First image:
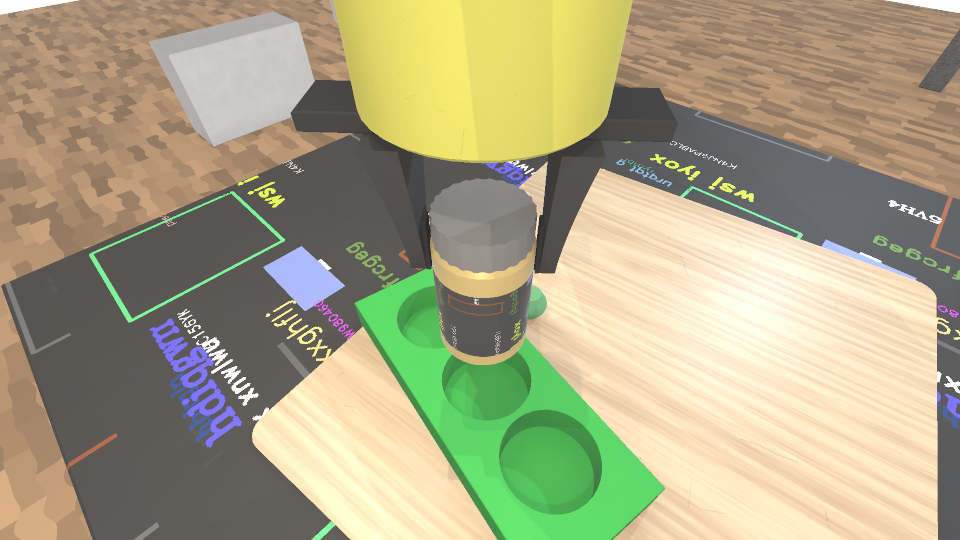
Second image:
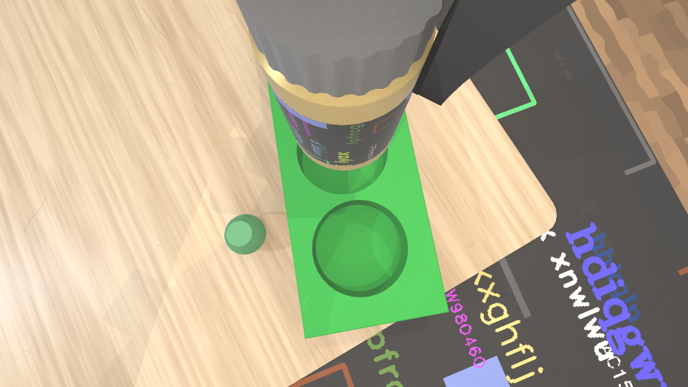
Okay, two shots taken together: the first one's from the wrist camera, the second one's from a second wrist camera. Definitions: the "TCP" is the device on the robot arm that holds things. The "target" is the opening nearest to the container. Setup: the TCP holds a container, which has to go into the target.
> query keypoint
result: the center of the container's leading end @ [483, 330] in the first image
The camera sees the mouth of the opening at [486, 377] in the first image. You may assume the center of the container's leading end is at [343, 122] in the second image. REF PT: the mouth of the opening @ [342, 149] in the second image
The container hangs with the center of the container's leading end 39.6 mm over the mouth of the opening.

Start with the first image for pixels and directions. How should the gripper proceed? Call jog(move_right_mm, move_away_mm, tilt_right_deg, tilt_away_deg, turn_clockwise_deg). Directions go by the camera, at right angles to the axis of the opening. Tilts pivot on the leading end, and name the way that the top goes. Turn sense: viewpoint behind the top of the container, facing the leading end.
jog(1.7, -1.1, 0, 0, 0)

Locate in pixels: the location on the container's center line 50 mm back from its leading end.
[483, 250]

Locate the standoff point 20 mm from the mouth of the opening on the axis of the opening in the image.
[486, 356]

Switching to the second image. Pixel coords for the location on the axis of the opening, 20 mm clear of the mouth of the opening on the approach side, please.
[341, 135]

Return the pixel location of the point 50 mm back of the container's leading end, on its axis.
[342, 34]

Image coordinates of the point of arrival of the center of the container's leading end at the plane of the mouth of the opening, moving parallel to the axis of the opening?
[344, 152]

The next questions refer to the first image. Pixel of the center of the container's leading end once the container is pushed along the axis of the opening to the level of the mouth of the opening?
[483, 375]
